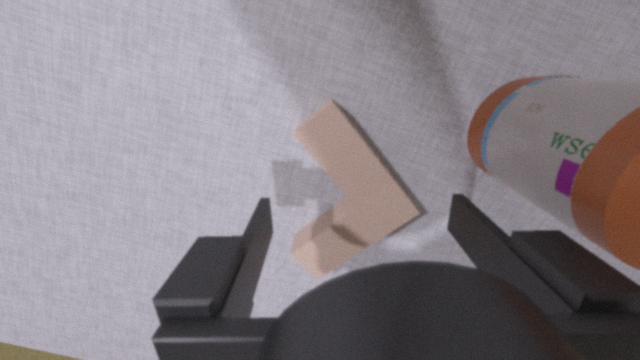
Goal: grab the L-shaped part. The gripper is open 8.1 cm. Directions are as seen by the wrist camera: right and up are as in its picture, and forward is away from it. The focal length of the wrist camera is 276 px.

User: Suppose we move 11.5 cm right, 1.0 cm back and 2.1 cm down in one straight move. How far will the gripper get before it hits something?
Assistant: About 1.3 cm

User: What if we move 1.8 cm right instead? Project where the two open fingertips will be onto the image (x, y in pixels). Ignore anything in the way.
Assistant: (312, 214) and (489, 210)

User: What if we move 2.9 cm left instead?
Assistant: (208, 214) and (384, 210)

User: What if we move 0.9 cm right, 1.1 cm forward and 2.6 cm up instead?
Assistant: (293, 158) and (456, 154)

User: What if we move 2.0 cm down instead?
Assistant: (272, 257) and (448, 254)

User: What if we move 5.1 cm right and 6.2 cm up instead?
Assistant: (381, 80) and (559, 75)

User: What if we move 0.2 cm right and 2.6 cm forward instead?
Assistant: (283, 208) and (430, 205)
